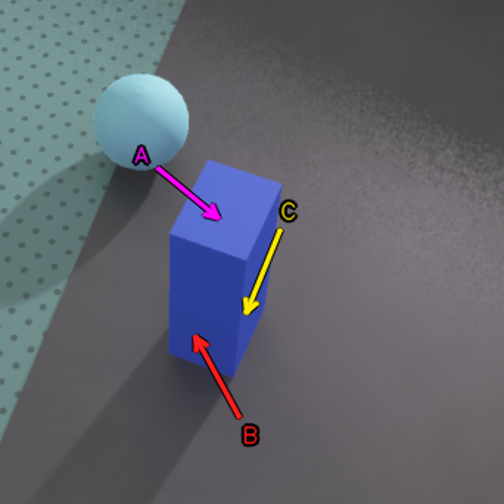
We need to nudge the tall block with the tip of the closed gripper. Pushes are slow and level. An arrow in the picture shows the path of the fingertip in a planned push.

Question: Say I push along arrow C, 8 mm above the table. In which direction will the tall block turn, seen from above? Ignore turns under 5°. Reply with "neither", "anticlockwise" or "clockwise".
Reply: clockwise
